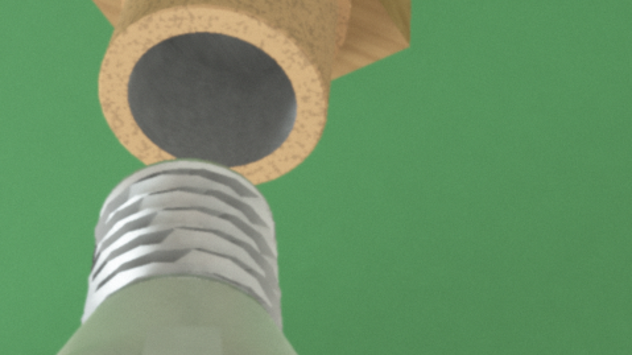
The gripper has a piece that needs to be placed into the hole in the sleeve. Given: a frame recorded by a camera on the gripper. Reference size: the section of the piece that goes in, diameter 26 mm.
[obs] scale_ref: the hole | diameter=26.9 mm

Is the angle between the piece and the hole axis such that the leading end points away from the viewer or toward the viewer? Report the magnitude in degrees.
away, 7 degrees
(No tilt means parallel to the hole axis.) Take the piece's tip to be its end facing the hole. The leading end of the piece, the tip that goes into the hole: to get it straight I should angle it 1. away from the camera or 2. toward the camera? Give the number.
2
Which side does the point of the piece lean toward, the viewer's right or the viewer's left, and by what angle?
The viewer's left, 7°
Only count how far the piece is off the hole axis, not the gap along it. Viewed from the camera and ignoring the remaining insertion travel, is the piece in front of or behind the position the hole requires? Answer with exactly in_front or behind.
behind
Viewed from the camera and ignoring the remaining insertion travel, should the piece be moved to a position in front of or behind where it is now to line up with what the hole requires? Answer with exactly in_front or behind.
in_front
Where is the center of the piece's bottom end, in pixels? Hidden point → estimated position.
(186, 227)
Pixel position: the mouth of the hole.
(211, 102)
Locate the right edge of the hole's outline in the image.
(295, 122)
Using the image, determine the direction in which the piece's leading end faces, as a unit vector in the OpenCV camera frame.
[0.01, -0.50, 0.87]
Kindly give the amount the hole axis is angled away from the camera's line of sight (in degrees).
39 degrees
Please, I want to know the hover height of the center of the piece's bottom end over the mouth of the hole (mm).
24 mm
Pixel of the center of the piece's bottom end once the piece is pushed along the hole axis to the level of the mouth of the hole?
(211, 121)
